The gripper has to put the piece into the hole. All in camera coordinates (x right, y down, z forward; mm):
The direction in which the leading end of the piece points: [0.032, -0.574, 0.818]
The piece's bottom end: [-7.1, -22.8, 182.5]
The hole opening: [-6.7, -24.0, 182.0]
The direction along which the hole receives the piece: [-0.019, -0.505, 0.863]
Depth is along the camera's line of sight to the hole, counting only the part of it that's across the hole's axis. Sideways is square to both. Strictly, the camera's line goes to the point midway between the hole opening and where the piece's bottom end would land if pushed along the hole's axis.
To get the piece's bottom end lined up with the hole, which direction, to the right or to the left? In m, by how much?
0.000 m
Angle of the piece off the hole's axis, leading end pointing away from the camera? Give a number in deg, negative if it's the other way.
-5
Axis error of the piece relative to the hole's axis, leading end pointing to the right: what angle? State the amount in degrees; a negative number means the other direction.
3
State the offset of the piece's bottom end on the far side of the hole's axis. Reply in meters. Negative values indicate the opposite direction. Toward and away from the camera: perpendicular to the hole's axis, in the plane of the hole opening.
0.001
